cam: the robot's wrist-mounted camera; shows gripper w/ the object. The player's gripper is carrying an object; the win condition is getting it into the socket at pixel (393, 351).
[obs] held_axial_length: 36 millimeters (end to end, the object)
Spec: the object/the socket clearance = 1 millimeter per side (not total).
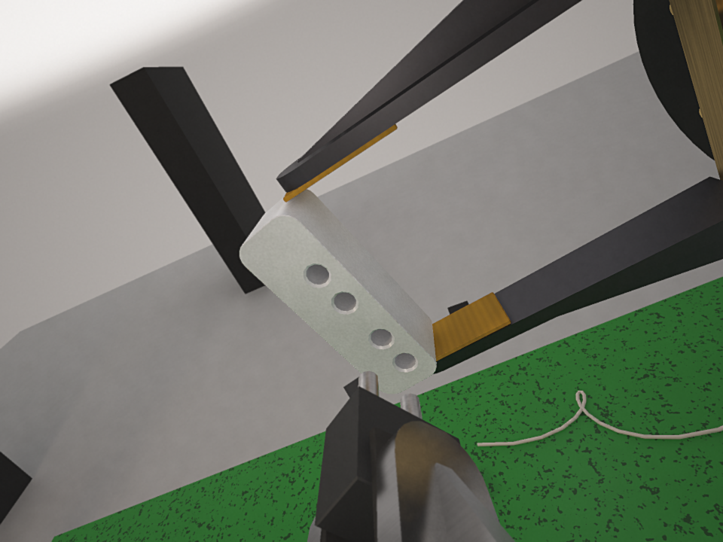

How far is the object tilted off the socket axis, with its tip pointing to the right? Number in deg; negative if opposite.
-4.0
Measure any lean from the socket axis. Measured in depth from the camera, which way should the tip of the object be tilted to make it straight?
Toward the camera
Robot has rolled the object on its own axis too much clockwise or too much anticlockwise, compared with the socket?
anticlockwise
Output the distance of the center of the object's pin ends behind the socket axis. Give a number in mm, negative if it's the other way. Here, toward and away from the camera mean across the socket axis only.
-13.1
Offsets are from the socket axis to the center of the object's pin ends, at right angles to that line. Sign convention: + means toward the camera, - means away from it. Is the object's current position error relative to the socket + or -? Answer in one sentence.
The error is +.
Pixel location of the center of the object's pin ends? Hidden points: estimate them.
(389, 390)
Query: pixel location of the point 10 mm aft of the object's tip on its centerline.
(391, 419)
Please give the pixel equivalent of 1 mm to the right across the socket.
3.2
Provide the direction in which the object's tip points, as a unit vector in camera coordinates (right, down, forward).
[0.01, -0.38, 0.92]
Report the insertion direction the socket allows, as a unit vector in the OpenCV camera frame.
[0.08, -0.50, 0.86]
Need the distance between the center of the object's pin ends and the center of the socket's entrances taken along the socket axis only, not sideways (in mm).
29.8
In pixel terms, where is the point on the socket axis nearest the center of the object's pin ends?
(391, 427)
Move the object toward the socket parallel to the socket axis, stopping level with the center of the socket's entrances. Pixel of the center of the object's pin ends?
(391, 317)
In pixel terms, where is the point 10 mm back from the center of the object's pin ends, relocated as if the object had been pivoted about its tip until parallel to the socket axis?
(388, 423)
